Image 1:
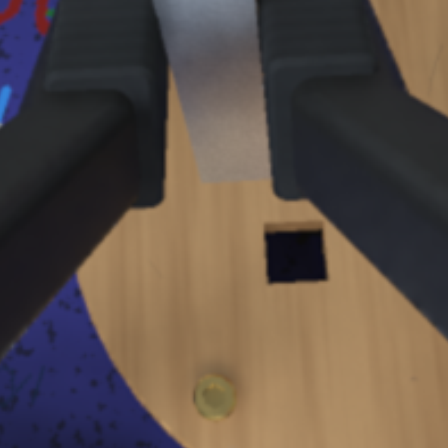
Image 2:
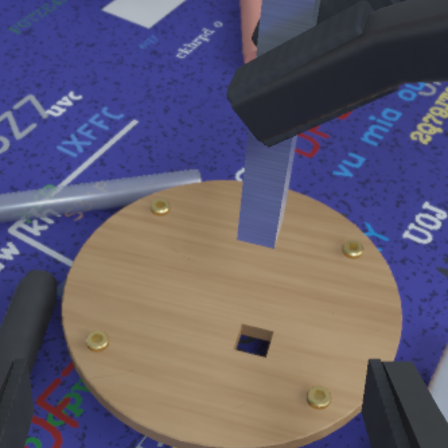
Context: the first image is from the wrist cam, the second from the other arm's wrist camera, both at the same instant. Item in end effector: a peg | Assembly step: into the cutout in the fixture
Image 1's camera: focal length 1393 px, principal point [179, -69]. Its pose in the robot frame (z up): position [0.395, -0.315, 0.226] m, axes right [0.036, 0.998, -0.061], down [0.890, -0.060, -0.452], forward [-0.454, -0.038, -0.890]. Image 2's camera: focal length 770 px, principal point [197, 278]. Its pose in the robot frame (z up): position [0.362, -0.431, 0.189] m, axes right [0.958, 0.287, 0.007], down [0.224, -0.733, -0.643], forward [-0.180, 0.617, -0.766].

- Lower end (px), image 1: [234, 147]
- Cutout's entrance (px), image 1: [295, 251]
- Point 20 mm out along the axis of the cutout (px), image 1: [297, 215]
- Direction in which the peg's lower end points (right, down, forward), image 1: [0.08, 0.42, 0.90]
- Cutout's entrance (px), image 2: [253, 340]
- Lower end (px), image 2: [260, 230]
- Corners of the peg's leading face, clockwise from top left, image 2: [246, 213], [282, 221], [274, 248], [236, 239]
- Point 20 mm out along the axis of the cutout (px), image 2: [258, 294]
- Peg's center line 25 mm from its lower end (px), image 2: [272, 143]
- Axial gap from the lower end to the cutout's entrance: 51.4 mm
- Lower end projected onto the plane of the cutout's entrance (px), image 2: [246, 363]
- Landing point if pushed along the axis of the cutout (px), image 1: [243, 254]
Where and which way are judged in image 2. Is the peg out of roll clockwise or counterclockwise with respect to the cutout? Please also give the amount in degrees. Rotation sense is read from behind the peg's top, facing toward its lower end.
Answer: 0 degrees
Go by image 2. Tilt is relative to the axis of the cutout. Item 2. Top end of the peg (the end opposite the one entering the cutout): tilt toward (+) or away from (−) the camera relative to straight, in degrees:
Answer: 2°
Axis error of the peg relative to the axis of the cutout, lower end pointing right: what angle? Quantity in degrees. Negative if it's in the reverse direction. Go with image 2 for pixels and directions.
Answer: -1
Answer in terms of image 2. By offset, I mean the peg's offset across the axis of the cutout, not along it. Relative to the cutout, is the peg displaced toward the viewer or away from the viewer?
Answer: Toward the viewer
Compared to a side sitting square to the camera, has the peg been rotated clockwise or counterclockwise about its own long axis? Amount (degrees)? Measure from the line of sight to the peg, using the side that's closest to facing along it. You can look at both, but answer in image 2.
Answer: 8 degrees clockwise
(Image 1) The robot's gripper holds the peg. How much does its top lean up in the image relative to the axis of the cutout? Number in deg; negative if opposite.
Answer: -2
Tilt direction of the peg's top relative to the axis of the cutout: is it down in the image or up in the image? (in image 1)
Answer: Down
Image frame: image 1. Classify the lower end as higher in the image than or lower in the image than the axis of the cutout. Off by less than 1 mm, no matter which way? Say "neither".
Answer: neither
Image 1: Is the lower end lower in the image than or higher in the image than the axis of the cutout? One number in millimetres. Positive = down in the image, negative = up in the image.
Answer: 0.3
